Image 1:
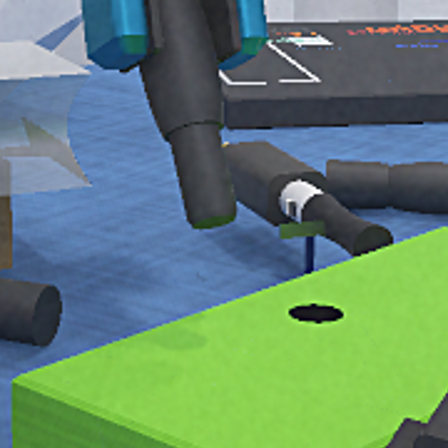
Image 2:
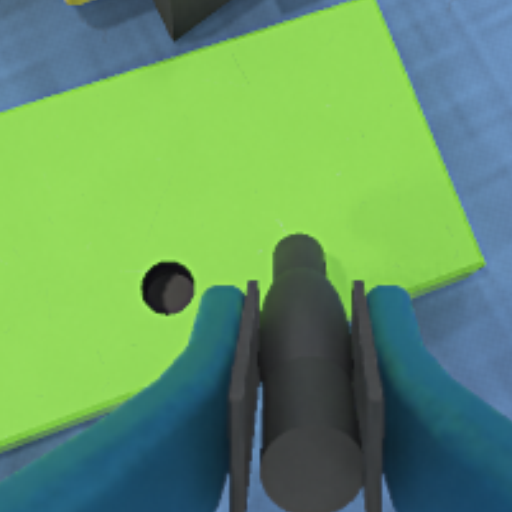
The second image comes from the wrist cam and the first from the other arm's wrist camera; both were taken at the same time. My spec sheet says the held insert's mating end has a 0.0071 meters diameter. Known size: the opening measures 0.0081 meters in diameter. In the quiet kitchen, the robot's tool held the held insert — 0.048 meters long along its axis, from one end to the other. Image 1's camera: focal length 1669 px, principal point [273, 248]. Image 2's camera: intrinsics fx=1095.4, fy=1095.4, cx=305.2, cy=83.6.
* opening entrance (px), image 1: [316, 313]
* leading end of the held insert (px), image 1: [214, 222]
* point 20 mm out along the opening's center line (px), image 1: [321, 181]
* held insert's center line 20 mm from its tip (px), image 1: [183, 86]
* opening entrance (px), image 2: [168, 287]
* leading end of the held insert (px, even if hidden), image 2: [298, 254]
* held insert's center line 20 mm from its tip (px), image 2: [303, 325]
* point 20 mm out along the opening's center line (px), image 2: [161, 267]
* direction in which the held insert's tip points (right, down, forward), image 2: [-0.04, -0.27, 0.96]
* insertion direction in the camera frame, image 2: [-0.08, 0.31, 0.95]
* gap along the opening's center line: 16.7 mm
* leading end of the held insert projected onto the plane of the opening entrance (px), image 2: [290, 272]
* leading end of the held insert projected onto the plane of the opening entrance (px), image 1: [212, 337]

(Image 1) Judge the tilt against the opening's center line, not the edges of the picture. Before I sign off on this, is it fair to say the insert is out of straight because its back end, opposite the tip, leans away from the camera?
Yes

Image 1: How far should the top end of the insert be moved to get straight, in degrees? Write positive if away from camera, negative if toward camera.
-31.3°

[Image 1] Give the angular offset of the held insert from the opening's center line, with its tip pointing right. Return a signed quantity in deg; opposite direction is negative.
+14.4

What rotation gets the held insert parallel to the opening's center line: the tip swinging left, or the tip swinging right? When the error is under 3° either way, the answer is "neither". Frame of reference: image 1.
left

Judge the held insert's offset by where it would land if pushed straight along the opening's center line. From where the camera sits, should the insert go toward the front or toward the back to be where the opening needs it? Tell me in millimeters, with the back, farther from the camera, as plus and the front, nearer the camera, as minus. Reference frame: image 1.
+11.0 mm

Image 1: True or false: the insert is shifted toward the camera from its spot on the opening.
True

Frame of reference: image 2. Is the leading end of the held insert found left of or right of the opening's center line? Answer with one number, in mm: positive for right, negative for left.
+18.2

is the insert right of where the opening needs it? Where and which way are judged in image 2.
yes
